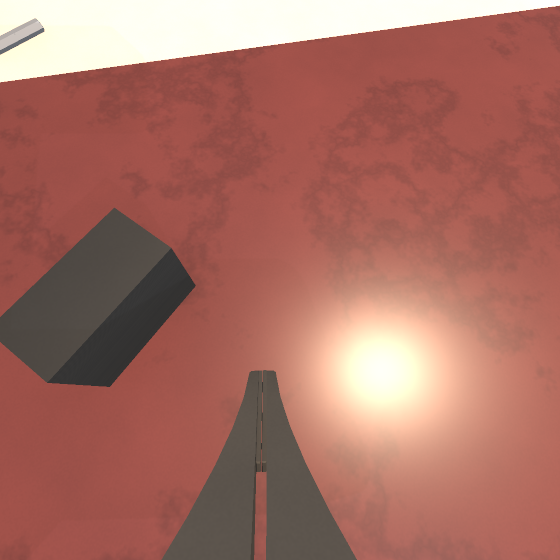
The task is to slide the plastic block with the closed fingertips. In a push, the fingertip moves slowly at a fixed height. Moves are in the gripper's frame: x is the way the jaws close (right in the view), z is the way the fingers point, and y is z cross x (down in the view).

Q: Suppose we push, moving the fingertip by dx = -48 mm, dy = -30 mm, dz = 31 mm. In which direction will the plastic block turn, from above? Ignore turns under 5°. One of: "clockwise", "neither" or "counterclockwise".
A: counterclockwise

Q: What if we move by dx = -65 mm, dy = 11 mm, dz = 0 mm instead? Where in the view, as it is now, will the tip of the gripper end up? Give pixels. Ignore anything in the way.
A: (90, 399)
